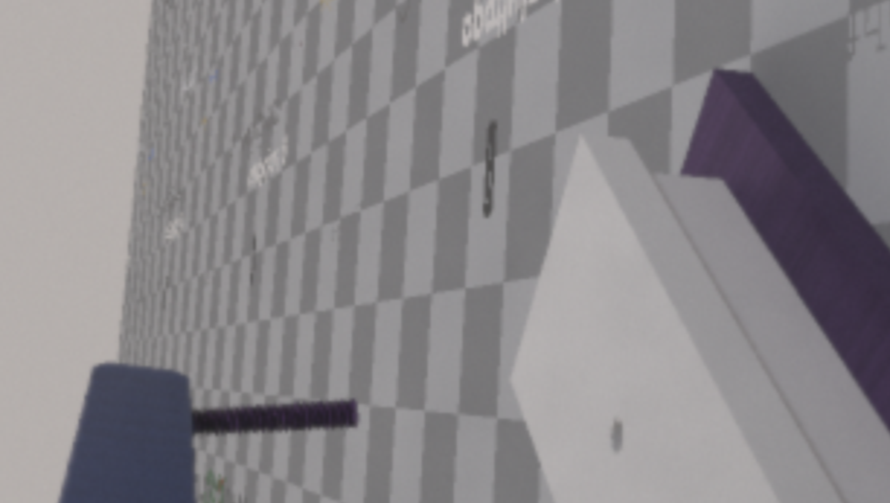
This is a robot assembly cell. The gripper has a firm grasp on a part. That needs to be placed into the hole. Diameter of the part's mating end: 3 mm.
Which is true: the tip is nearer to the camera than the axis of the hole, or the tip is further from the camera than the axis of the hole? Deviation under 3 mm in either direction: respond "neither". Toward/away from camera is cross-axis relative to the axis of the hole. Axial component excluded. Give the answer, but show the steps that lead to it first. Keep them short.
Tip at [356, 413], hole at [615, 435]
Gap along the axis ≈ 25.9 mm
Pushed straight in, it lands at [607, 433]
Its miss has a component of 8.1 px further from the camera
Scale that way ≈ 3.81 px/mm
Offset = 8.1 / 3.81 = 2.1 mm
Answer: neither

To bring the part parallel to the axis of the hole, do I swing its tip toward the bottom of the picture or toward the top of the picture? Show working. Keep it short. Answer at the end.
Tip at [356, 413]
10 mm back along its center line: [254, 418]
If it were straight, that would be at [255, 405]
The difference has a component of 13.6 px toward the bottom of the picture
At about 10.59 px/mm, that's 13.6 / 10.59 = 1.3 mm
Its tail end leans asin(1.3 / 10) = 7° that way, so its tip points toward the top of the picture
Answer: down

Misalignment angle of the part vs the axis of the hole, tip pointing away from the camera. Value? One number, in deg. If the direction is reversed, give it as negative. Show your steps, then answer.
Tip at [356, 413]
10 mm back along its center line: [254, 418]
If it were straight, that would be at [255, 405]
The difference has a component of 0.8 px further from the camera
At about 1.74 px/mm, that's 0.8 / 1.74 = 0.5 mm
Its tail end leans asin(0.5 / 10) = 3° that way, so its tip points nearer to the camera
Answer: -3
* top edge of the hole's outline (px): [616, 418]
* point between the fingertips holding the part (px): [135, 412]
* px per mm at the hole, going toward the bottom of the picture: 10.4
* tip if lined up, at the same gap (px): [360, 415]
